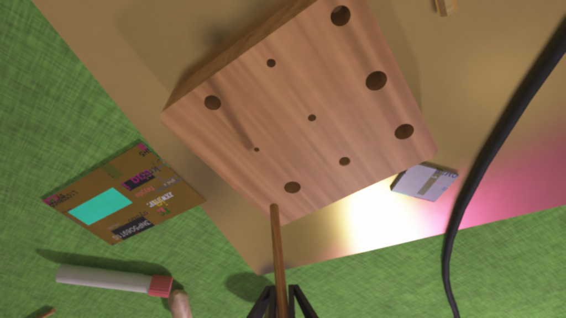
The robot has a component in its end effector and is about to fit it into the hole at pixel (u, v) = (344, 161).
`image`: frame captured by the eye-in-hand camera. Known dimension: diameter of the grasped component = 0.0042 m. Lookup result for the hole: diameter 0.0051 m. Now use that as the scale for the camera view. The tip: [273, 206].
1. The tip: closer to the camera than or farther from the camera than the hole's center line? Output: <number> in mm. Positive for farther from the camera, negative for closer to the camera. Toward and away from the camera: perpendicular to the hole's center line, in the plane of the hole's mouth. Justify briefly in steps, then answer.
Tip at [273, 206], hole at [344, 161]
Gap along the axis ≈ 15.7 mm
Pushed straight in, it lands at [274, 183]
Its miss has a component of 14.0 px farther from the camera
Scale that way ≈ 1.49 px/mm
Offset = 14.0 / 1.49 = 9.4 mm
Answer: 9.4

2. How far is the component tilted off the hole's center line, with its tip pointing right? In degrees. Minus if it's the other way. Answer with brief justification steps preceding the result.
Tip at [273, 206]
50 mm back along its center line: [282, 309]
If it were straight, that would be at [272, 310]
The difference has a component of 10.0 px right
At about 2.79 px/mm, that's 10.0 / 2.79 = 3.6 mm
Its tail end leans asin(3.6 / 50) = 4° that way, so its tip points left
Answer: -4

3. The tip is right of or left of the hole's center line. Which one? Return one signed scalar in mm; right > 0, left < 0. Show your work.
Tip at [273, 206], hole at [344, 161]
Gap along the axis ≈ 15.7 mm
Pushed straight in, it lands at [274, 183]
Its miss has a component of 72.4 px left
Scale that way ≈ 2.01 px/mm
Offset = 72.4 / 2.01 = 36.0 mm
Answer: -36.0

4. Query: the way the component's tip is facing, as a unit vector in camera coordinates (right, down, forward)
[-0.09, -0.63, 0.78]
